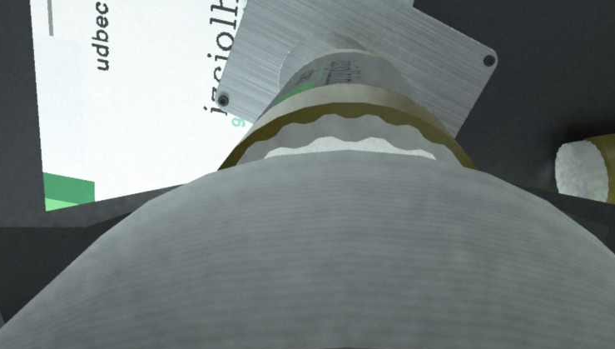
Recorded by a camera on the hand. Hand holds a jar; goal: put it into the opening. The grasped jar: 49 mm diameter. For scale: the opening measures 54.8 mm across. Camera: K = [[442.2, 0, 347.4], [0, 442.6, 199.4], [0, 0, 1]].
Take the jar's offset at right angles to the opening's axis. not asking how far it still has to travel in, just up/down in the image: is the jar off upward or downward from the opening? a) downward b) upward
b

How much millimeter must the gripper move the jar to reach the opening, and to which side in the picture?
10.6 mm to the left

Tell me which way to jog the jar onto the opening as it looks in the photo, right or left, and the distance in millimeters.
Left, 10.6 millimeters
